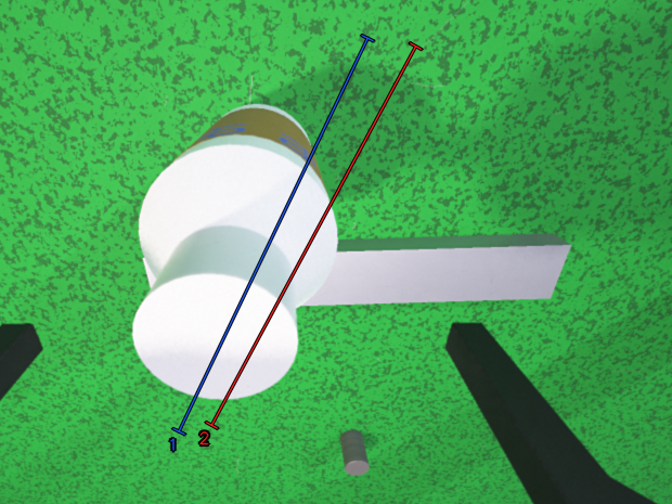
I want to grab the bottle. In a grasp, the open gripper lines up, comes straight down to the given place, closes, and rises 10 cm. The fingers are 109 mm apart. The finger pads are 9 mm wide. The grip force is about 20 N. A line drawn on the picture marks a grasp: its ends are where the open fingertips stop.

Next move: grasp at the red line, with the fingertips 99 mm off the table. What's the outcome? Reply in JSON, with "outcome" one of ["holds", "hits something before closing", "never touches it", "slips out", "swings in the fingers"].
{"outcome": "slips out"}
